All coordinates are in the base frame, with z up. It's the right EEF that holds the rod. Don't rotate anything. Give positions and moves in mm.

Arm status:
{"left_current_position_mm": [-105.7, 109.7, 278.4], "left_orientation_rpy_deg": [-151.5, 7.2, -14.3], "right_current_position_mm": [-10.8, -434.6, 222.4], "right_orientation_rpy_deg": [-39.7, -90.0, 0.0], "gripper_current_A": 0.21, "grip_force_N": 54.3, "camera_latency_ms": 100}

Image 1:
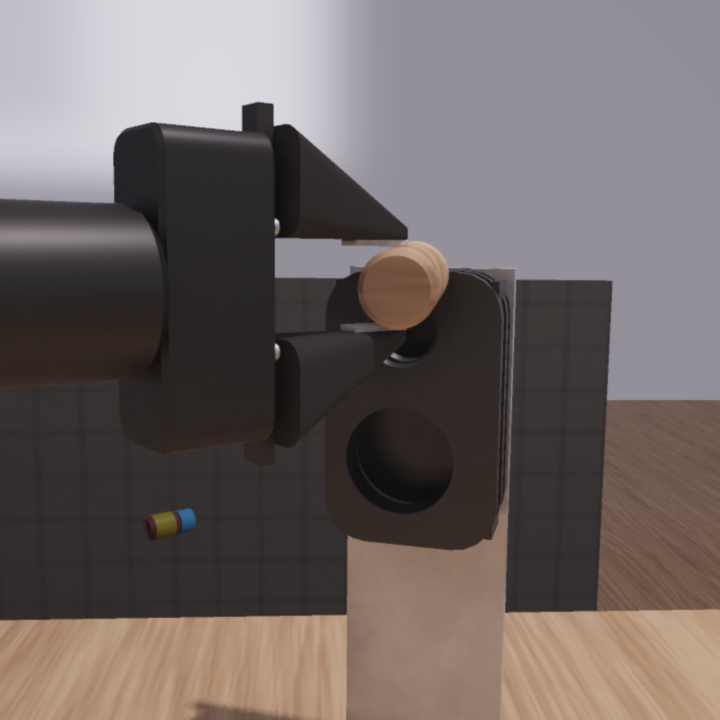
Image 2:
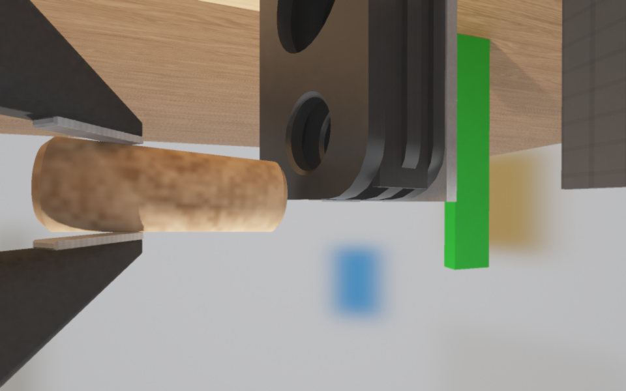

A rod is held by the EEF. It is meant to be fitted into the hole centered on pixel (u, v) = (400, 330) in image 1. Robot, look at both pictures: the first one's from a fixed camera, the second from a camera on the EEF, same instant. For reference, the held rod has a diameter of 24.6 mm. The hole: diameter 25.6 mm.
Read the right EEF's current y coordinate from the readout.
-434.6
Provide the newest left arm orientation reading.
[-151.5, 7.2, -14.3]
